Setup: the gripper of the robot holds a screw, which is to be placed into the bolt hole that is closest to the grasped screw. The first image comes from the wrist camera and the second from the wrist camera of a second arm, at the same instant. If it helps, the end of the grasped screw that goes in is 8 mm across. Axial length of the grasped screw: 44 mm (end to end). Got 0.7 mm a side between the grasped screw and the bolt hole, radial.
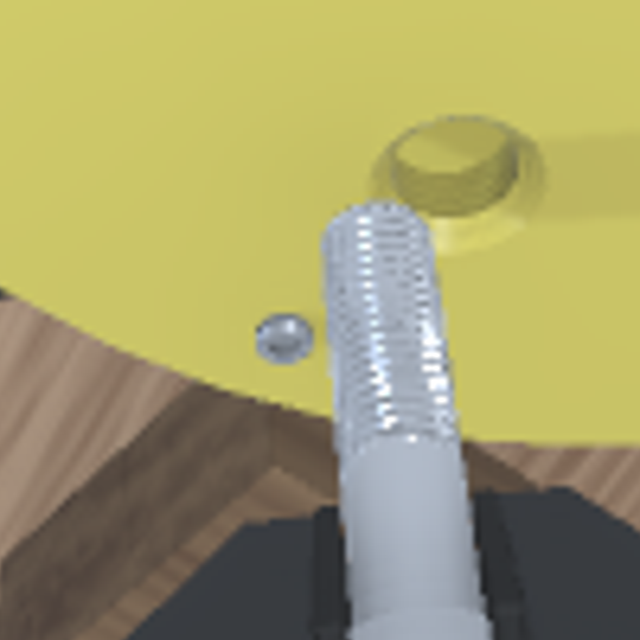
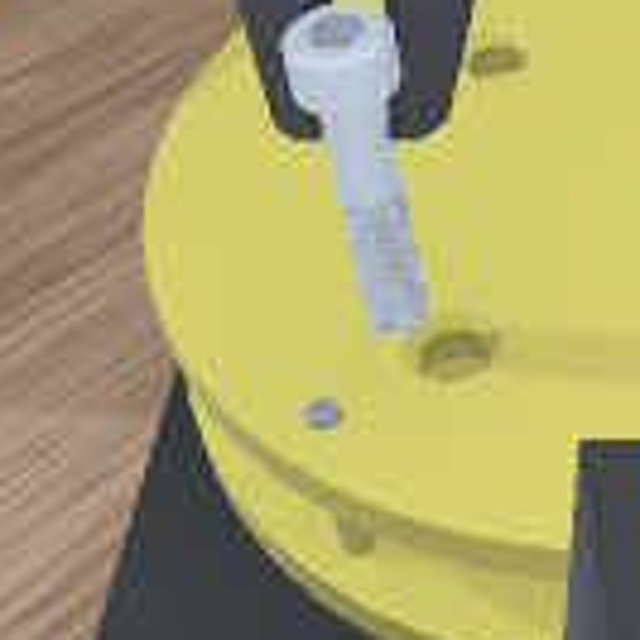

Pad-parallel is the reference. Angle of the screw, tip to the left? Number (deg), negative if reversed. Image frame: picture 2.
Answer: 0.0
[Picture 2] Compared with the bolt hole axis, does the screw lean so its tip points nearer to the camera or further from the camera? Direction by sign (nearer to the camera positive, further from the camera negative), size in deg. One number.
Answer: 0.0
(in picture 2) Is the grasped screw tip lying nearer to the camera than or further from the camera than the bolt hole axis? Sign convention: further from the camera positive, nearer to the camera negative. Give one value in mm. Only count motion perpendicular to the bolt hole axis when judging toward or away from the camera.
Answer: +2.3
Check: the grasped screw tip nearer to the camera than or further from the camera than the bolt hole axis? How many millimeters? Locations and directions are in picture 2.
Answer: further, 2.3 mm
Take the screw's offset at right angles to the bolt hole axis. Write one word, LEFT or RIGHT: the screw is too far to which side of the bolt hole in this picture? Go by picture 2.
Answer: LEFT
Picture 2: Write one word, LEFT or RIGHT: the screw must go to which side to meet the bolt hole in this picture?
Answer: RIGHT
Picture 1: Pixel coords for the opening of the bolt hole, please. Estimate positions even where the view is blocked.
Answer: (457, 186)
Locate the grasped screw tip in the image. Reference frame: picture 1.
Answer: (375, 240)
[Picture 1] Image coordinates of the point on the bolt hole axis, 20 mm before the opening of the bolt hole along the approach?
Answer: (490, 386)
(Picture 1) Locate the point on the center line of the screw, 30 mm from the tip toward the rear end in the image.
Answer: (413, 575)
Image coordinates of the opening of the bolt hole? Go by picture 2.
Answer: (451, 345)
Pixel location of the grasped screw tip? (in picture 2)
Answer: (398, 314)
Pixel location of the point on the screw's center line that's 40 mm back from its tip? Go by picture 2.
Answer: (342, 62)
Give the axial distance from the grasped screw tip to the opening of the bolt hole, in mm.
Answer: 5.1 mm
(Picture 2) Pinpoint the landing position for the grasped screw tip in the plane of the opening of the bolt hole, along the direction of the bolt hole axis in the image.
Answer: (404, 342)
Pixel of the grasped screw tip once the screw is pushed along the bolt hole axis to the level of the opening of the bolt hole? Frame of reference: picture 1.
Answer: (370, 193)
